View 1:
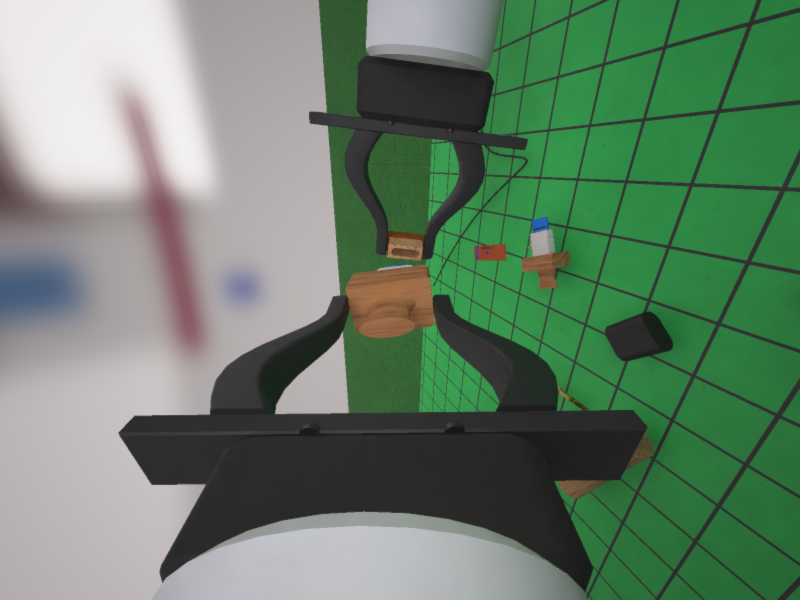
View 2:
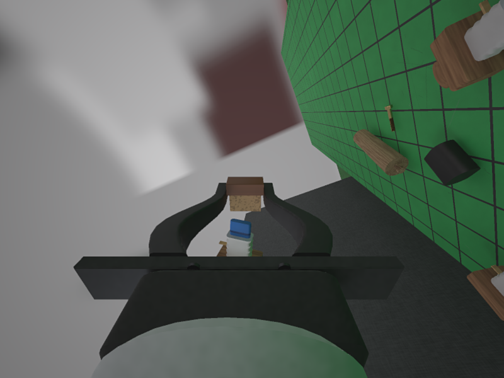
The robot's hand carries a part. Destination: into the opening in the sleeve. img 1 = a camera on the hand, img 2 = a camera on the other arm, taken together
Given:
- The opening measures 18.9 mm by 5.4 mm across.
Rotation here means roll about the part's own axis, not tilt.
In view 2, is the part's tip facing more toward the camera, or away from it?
toward

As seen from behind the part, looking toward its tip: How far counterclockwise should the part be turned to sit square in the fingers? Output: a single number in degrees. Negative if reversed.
-8
